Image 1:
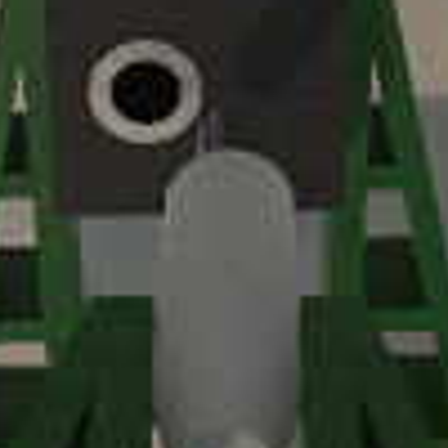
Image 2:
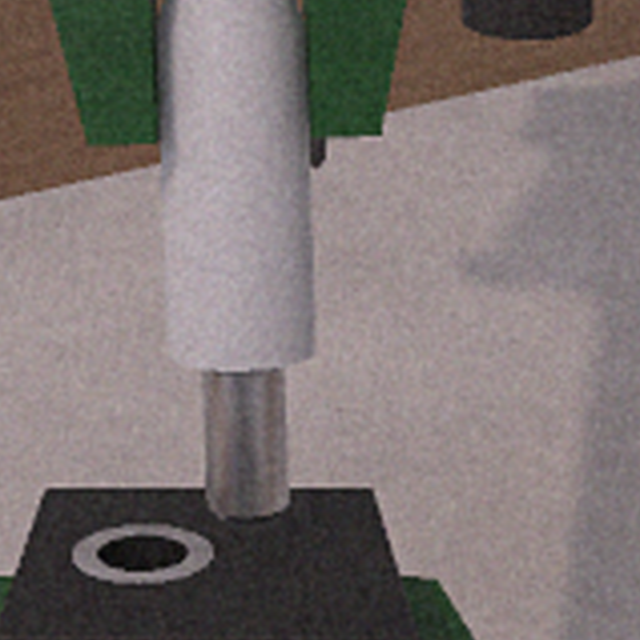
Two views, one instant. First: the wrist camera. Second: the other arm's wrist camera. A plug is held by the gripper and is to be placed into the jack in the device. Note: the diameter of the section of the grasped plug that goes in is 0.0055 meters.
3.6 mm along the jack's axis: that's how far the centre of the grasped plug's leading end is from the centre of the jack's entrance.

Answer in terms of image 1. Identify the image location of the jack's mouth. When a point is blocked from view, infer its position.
x=145, y=91
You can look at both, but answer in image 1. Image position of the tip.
x=230, y=132
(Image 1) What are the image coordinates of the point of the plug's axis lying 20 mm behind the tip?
x=228, y=278
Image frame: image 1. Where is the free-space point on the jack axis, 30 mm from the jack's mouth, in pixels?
x=134, y=315
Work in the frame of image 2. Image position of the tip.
x=248, y=513
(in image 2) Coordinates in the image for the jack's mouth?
x=142, y=553
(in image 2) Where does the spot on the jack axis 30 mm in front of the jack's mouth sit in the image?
x=141, y=115
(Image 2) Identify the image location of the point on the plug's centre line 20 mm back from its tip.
x=237, y=216
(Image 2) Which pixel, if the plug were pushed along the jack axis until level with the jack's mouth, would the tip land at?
x=248, y=565
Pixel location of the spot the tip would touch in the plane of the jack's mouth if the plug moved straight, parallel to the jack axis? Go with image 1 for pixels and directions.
x=229, y=110
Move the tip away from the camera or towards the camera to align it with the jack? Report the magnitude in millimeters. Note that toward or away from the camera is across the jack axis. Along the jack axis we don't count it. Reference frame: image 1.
1.9 mm towards
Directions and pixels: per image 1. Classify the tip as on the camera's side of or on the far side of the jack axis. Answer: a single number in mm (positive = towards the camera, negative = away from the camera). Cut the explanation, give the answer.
-1.9
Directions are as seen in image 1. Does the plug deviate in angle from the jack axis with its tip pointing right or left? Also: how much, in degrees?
2° right
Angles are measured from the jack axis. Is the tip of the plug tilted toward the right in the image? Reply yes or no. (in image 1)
yes
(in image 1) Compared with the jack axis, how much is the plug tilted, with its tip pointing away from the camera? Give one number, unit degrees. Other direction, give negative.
0
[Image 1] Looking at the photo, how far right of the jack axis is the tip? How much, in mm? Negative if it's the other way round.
7.2
